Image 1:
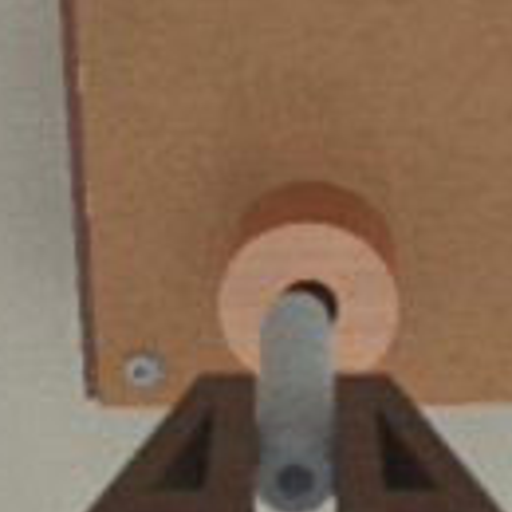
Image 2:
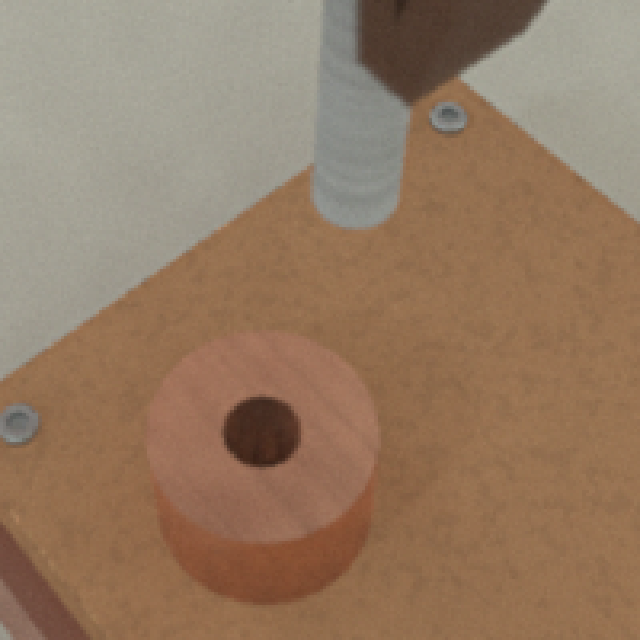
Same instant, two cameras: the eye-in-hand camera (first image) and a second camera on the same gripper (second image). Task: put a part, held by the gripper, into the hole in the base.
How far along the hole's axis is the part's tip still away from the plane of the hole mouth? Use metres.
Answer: 0.0254 m
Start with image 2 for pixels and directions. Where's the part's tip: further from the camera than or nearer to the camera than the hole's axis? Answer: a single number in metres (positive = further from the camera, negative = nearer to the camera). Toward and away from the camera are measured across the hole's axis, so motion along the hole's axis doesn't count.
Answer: 0.0066
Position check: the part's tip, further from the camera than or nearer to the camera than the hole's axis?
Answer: further
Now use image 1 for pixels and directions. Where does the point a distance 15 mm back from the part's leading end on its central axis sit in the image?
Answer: [294, 396]
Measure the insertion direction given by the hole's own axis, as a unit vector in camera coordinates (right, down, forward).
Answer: [0.04, -0.25, 0.97]
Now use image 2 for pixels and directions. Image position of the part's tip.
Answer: [354, 193]
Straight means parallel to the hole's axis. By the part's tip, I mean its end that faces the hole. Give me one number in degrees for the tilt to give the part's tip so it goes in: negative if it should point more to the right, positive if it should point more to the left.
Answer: -2°
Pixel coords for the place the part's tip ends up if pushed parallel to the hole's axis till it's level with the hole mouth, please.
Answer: [347, 364]
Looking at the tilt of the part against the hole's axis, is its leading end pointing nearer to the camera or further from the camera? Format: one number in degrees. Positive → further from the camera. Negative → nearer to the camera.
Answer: 2
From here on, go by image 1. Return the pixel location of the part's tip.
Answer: [294, 324]
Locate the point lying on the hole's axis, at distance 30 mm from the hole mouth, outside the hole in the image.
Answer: [297, 440]
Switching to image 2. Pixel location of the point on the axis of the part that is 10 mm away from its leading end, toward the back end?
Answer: [362, 112]
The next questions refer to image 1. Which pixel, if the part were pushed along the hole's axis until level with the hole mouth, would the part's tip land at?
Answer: [304, 223]
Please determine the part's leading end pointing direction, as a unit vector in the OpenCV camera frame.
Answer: [0.00, -0.24, 0.97]
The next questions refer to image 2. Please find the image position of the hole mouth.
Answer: [262, 431]
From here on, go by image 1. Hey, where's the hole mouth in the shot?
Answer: [308, 307]
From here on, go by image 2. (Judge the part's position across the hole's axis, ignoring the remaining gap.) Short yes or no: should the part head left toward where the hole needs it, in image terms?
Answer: Yes
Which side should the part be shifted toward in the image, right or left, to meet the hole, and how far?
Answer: Left, 7.4 mm
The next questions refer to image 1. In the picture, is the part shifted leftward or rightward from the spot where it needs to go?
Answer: It's shifted leftward.
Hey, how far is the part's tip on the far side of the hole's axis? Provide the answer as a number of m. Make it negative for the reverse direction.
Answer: -0.0098
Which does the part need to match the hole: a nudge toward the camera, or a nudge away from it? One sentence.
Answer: It needs a nudge away from the camera.
